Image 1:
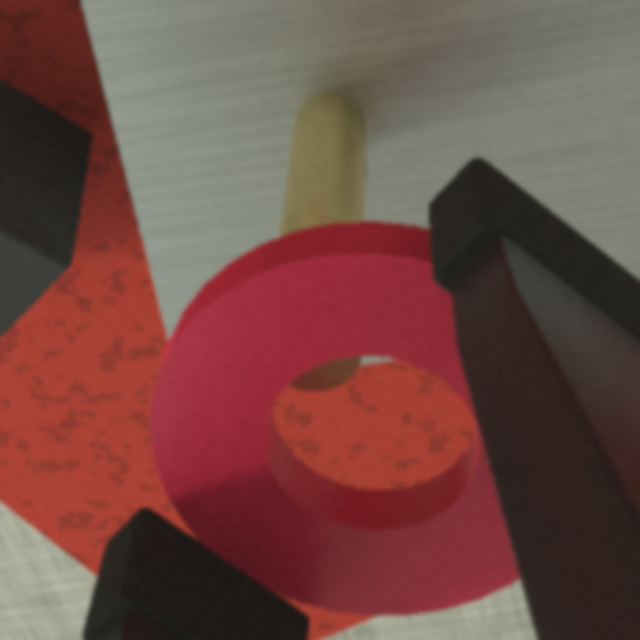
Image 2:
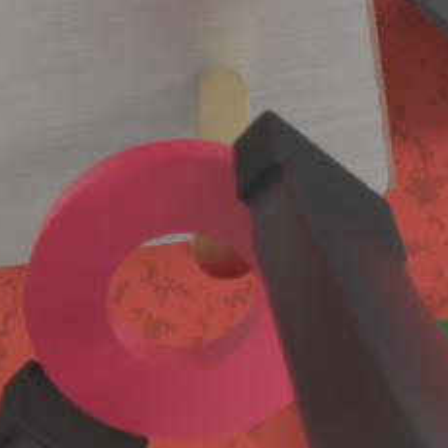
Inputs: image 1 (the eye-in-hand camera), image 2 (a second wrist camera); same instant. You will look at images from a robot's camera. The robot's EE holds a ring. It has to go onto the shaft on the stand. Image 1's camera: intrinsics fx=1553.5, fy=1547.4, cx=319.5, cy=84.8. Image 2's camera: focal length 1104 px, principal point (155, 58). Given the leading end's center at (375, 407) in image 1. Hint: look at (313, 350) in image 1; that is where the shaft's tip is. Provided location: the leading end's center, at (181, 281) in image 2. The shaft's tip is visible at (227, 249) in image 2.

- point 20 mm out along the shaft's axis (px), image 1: (305, 459)
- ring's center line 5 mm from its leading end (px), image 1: (372, 437)
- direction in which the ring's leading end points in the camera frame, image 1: [0.09, -0.42, 0.90]
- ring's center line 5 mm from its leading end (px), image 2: (183, 299)
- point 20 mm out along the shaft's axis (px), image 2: (230, 327)
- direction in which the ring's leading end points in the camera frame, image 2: [-0.01, -0.30, 0.95]
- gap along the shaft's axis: 9.9 mm
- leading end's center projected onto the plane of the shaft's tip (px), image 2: (183, 245)
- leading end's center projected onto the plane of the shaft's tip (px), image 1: (375, 355)
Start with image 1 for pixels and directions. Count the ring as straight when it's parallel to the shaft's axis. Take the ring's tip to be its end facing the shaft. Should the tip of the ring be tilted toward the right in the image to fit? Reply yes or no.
no
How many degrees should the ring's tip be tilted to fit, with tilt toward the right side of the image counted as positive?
-3°
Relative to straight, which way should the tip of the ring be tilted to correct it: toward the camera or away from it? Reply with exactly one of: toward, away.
away
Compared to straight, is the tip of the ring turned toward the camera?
Yes
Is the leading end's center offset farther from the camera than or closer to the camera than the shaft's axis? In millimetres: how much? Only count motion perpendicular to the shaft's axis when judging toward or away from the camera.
farther, 0.4 mm
